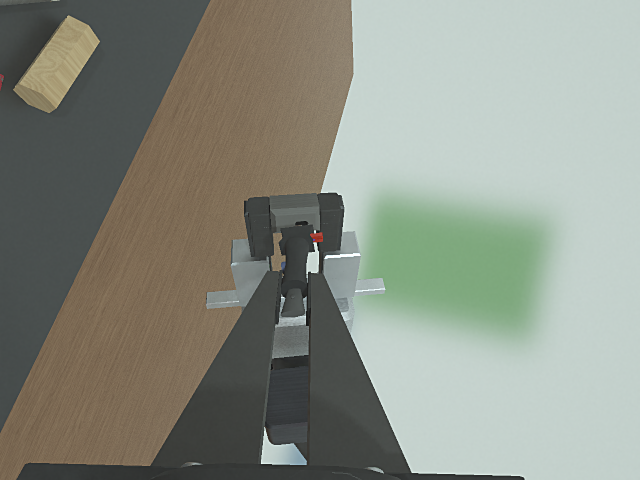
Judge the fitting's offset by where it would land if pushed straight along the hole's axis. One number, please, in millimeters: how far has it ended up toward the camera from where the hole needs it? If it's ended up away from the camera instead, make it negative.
+6.1 mm

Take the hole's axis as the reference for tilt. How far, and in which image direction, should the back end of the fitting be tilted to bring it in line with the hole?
6° to the right

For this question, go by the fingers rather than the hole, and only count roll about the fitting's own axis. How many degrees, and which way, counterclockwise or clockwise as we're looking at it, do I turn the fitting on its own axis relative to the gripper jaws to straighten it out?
13 degrees clockwise

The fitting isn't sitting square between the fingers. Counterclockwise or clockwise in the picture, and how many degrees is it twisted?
Counterclockwise, 13°

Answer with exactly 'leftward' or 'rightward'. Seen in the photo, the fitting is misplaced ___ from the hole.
leftward
